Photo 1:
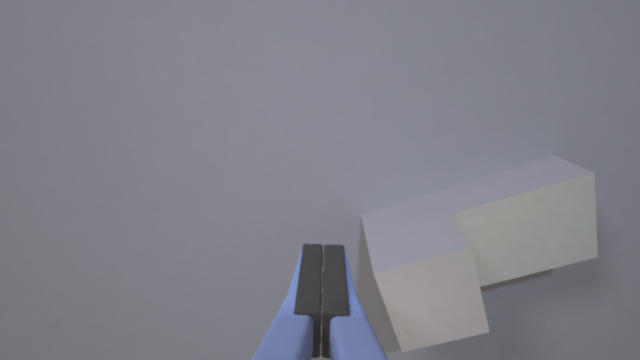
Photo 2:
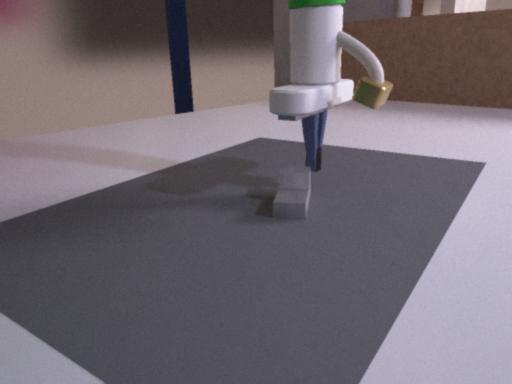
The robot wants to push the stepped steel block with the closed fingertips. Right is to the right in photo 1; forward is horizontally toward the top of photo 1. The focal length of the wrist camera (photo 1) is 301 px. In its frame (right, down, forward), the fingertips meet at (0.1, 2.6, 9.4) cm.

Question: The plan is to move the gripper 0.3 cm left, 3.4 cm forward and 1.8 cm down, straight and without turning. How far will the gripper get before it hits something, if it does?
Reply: All the way

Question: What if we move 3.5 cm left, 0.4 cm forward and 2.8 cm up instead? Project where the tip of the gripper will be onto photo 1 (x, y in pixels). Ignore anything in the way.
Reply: (164, 322)

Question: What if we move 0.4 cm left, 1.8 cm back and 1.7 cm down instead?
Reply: (314, 273)

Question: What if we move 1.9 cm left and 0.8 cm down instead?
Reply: (266, 247)

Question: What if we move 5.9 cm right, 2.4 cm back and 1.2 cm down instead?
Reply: (481, 297)
